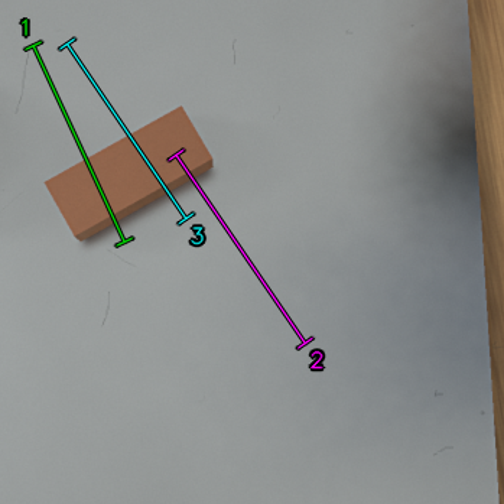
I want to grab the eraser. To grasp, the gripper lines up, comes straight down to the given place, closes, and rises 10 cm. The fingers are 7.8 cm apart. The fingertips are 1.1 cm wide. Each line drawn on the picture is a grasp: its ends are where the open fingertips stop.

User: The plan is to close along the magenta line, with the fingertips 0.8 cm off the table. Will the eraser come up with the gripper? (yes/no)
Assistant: no
